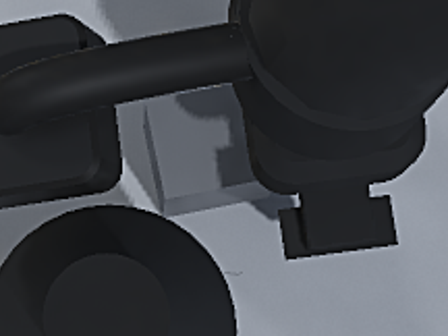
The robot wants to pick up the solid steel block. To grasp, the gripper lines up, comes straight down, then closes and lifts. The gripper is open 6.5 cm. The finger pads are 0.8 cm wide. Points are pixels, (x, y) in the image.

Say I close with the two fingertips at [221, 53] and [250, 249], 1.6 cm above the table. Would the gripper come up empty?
No.
